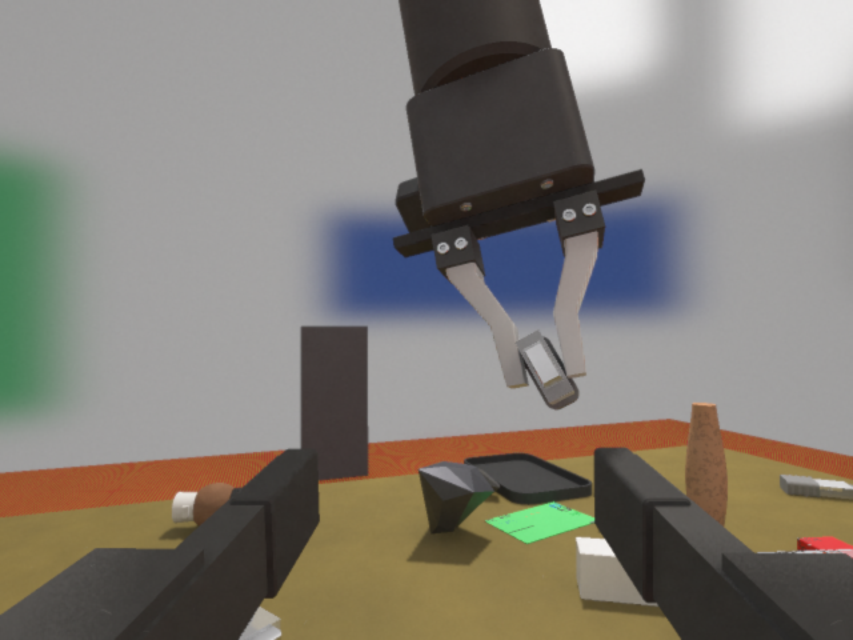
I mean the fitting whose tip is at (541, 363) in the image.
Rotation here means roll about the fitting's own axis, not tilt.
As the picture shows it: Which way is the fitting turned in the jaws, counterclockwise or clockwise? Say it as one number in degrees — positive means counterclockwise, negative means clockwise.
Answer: 18
